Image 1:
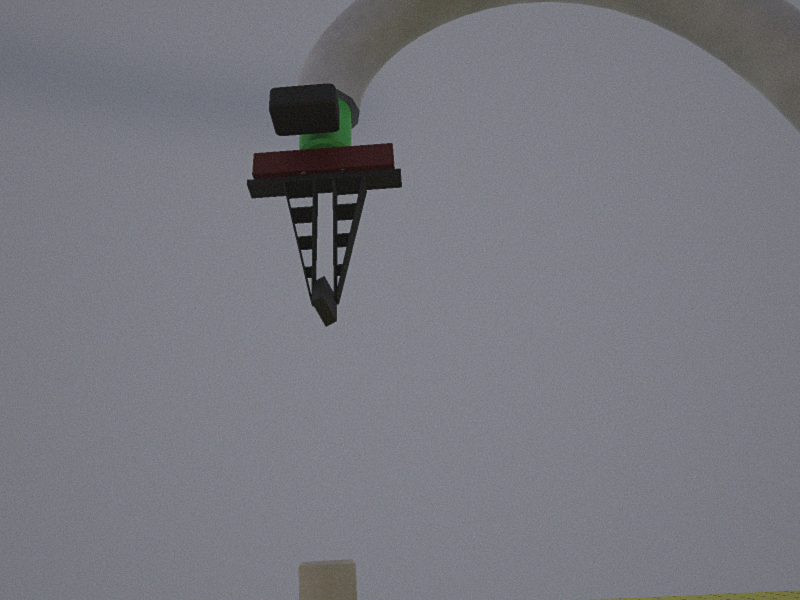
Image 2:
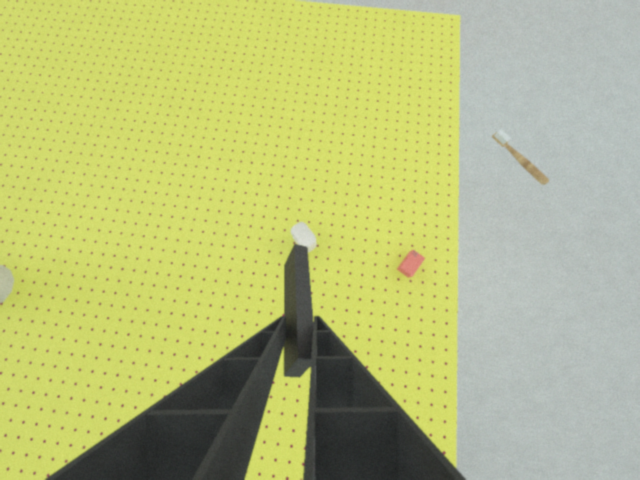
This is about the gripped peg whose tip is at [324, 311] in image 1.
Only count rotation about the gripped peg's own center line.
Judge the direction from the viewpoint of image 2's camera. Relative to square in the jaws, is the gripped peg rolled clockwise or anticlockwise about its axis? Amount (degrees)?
clockwise, 23 degrees
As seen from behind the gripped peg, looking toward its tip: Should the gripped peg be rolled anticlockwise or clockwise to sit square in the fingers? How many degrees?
anticlockwise, 23 degrees
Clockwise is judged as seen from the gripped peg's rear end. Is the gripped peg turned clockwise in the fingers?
yes
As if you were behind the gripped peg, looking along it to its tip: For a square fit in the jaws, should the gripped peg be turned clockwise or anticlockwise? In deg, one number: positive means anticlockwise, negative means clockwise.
23
